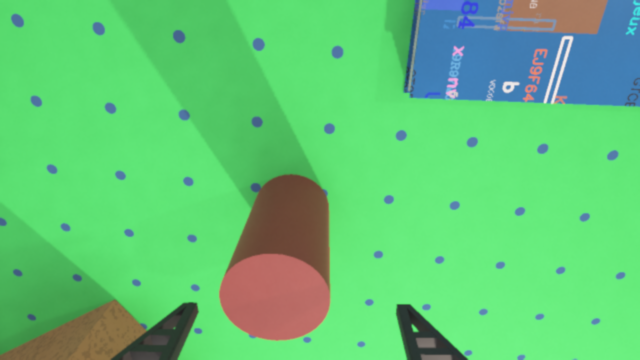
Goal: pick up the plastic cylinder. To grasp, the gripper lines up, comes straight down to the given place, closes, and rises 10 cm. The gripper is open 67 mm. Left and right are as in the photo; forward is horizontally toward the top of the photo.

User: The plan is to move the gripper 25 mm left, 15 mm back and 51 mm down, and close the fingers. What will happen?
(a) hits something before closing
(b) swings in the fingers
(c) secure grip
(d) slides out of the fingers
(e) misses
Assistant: a

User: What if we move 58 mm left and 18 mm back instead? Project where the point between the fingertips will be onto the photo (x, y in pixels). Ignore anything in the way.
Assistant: (137, 344)

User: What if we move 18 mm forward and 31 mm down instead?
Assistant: (301, 215)
